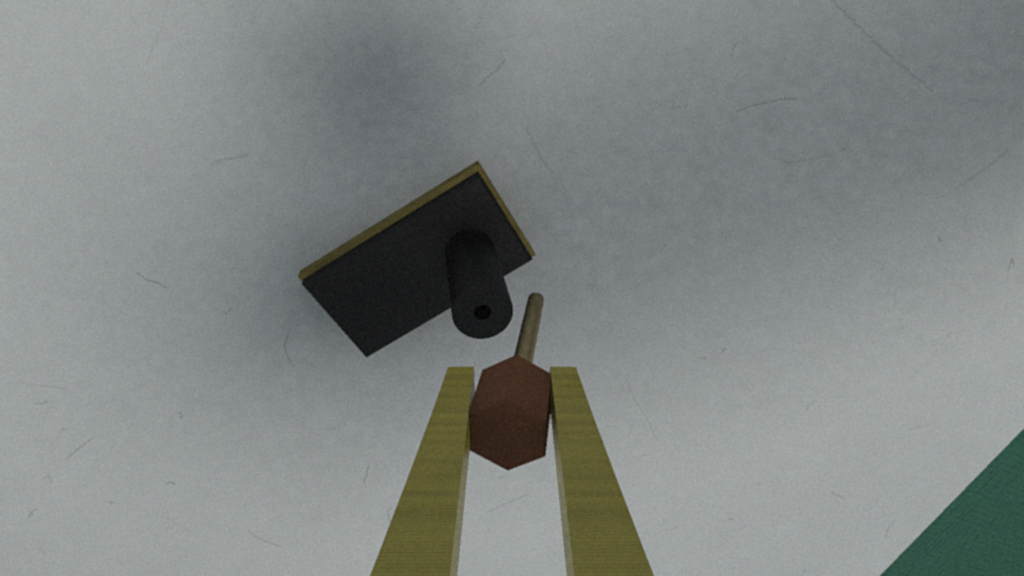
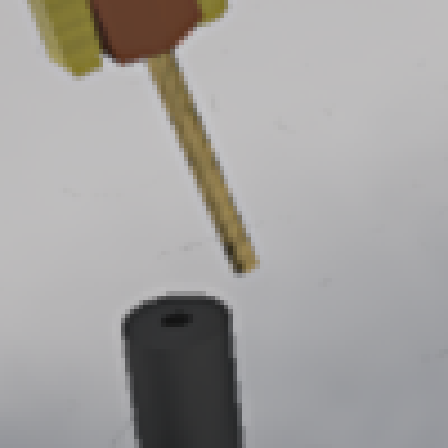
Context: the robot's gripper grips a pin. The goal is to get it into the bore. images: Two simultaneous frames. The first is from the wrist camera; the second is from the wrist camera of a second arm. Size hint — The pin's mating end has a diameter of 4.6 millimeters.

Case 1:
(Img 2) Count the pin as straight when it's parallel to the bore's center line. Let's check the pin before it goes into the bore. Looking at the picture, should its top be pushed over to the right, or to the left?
Right
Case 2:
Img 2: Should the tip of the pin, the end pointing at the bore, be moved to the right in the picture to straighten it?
No
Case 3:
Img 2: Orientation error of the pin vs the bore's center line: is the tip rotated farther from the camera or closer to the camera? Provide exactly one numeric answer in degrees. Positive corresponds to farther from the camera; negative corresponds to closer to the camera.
+5
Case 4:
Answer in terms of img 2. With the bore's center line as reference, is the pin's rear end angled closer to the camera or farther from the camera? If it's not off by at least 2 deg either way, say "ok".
Closer
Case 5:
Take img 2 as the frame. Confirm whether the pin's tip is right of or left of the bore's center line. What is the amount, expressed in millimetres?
Right, 11.7 mm
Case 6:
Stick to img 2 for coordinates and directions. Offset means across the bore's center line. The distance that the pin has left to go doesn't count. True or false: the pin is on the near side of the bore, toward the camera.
False
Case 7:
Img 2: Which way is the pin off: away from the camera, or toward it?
away
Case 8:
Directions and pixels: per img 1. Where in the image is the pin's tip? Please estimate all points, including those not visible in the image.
(536, 299)
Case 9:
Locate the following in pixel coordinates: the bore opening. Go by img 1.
(482, 312)
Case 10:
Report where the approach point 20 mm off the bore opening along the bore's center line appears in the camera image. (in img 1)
(490, 350)
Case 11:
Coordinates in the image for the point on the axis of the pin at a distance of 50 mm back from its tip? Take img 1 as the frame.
(513, 407)
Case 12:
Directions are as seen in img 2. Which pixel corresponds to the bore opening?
(176, 320)
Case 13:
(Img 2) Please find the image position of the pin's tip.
(245, 266)
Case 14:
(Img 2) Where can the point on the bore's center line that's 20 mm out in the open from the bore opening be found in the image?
(163, 204)
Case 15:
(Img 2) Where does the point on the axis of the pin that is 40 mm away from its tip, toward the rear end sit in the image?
(158, 55)
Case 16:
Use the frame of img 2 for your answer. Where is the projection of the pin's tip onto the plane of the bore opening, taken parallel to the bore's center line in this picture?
(246, 281)
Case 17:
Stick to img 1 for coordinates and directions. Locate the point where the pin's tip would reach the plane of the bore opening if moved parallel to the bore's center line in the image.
(534, 295)
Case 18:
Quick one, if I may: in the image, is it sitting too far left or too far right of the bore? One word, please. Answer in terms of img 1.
right
